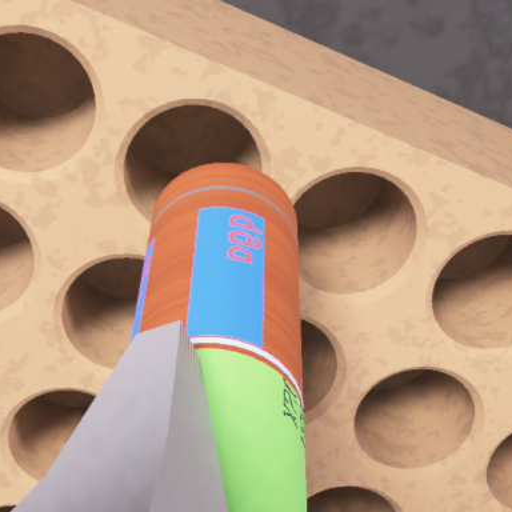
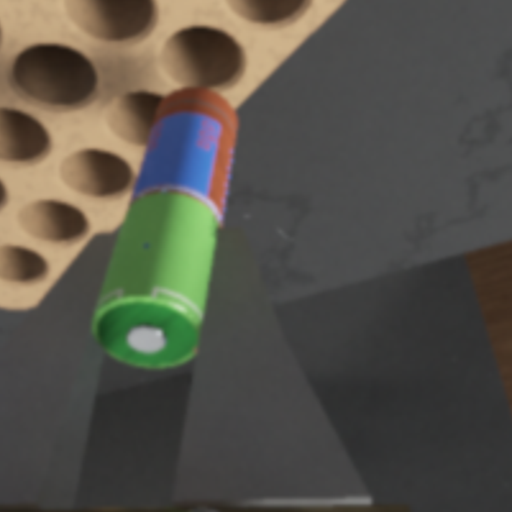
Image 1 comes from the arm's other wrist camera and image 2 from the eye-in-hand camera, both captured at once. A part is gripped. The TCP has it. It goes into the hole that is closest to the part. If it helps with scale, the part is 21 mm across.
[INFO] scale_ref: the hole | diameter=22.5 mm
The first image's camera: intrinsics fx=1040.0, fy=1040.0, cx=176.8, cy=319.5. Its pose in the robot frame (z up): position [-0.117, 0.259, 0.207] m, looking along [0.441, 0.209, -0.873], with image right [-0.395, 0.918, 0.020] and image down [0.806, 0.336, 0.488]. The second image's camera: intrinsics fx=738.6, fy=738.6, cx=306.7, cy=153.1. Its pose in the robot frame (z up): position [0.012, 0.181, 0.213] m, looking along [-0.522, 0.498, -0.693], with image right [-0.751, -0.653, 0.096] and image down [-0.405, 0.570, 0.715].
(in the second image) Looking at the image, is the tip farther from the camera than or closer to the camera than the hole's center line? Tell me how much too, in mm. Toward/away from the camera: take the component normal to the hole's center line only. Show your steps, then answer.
The second image: tip at (197, 119), hole at (201, 61)
The first image: tip at (224, 225), hole at (193, 175)
Let g be the gap along the axis, d the offset away from the second image's camera, and s the offset to the right in the second image
s ≈ -1.0 mm
In the second image it looks 15.0 mm out along the axis: 0.62 g + 0.78 d = 15.0
In the first image it looks 3.8 mm across the axis (right is positive): 0.99 d - 0.11 s = 3.8
Solving: g = 19.5 mm, d = 3.7 mm
Final answer: 3.7 mm farther
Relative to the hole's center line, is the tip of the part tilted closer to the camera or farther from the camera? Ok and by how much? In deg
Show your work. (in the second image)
If it were straight, the part would be seen about 43° from end-on
It's seen about 37° from end-on
Its rear end leans 43 - 37 = 6° closer to the camera, so its tip points farther from the camera
Final answer: 6° farther
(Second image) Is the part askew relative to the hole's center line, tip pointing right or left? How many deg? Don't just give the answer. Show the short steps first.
Tip at (197, 119)
50 mm back along its center line: (165, 257)
If it were straight, that would be at (195, 277)
The difference has a component of 30.1 px left
At about 4.76 px/mm, that's 30.1 / 4.76 = 6.3 mm
Its rear end leans asin(6.3 / 50) = 7° that way, so its tip points right
Final answer: 7° right
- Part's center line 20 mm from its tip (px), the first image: (218, 308)
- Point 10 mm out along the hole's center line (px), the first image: (195, 199)
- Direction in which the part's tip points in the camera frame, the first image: [0.07, -0.61, 0.79]
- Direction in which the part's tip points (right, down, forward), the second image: [0.02, -0.62, 0.79]
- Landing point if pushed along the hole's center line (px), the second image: (197, 72)
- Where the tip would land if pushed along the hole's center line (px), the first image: (216, 176)
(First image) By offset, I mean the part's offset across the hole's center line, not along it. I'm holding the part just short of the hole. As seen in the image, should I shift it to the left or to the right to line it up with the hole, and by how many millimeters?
To the left, 3.8 mm
